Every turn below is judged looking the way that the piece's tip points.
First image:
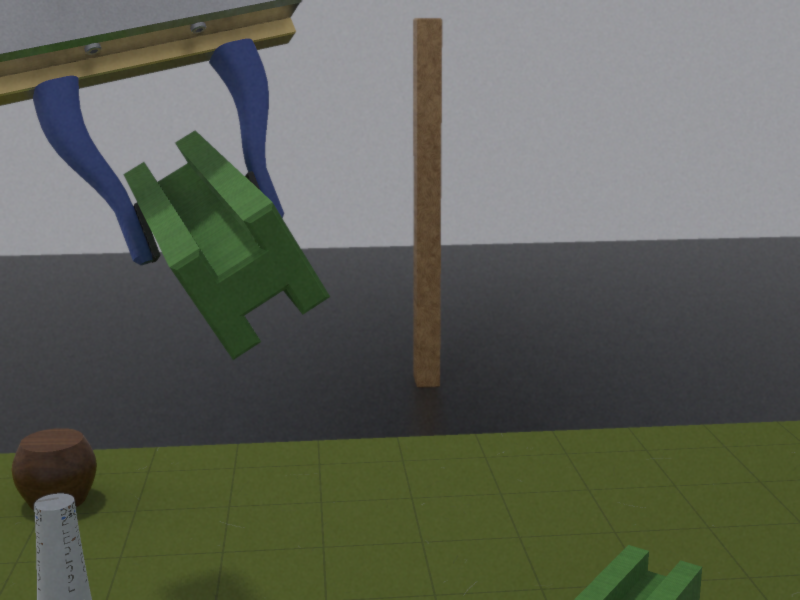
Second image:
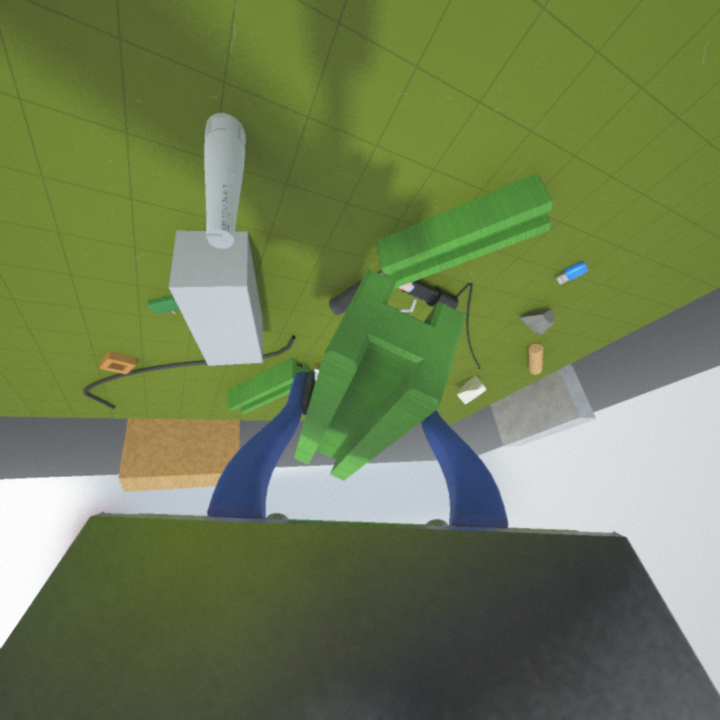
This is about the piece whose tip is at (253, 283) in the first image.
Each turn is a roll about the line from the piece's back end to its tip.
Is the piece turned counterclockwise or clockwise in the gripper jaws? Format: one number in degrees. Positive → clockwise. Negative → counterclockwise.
+20
